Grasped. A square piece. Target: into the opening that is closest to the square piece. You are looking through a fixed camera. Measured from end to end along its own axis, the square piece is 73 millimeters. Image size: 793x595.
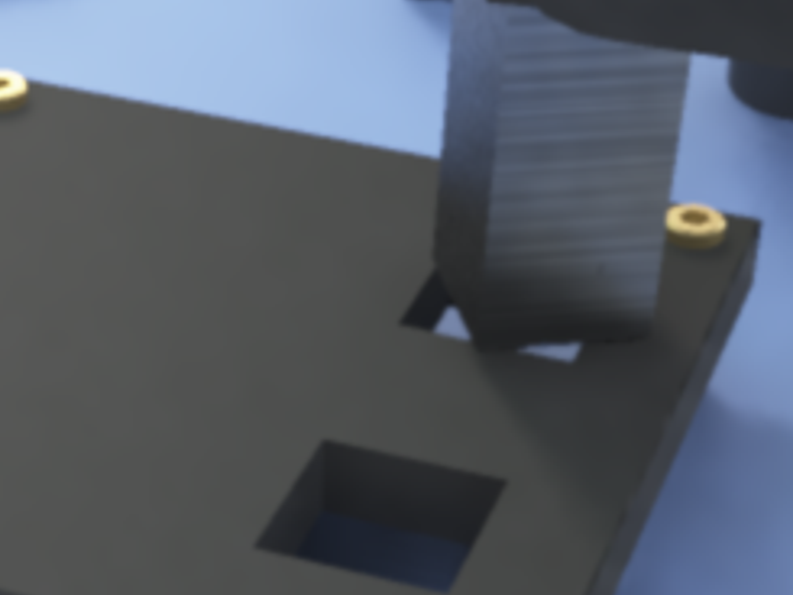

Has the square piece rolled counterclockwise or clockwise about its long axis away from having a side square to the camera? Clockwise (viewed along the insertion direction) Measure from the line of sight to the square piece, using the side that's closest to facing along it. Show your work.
Across its leading end, its midline runs from [459, 308] to [615, 297]
Square to the camera, that would run from [457, 294] to [619, 311]
So it's rolled about 19° counterclockwise
Final answer: Counterclockwise

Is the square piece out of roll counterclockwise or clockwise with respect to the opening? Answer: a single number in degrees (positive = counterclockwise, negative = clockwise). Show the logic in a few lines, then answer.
Across its leading end, its midline runs from [459, 308] to [615, 297]
Matched to the opening, that would run from [461, 285] to [616, 320]
So it's rolled about 32° counterclockwise
Final answer: +32

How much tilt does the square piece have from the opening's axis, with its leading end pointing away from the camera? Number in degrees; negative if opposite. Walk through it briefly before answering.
Leading end at [538, 302]
20 mm back along its center line: [561, 98]
If it were straight, that would be at [555, 99]
The difference has a component of 1.4 px farther from the camera
At about 5.46 px/mm, that's 1.4 / 5.46 = 0.3 mm
Its back end leans asin(0.3 / 20) = 1° that way, so its leading end points closer to the camera
Final answer: -1

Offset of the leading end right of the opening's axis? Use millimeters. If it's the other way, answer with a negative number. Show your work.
Leading end at [538, 302], opening at [510, 298]
Gap along the axis ≈ 0.4 mm
Pushed straight in, it lands at [537, 306]
Its miss has a component of 27.8 px right
Scale that way ≈ 11.15 px/mm
Offset = 27.8 / 11.15 = 2.5 mm
Final answer: +2.5

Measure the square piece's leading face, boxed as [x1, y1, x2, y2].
[440, 256, 639, 351]

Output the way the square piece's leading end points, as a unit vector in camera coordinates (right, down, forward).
[-0.05, 0.78, 0.62]
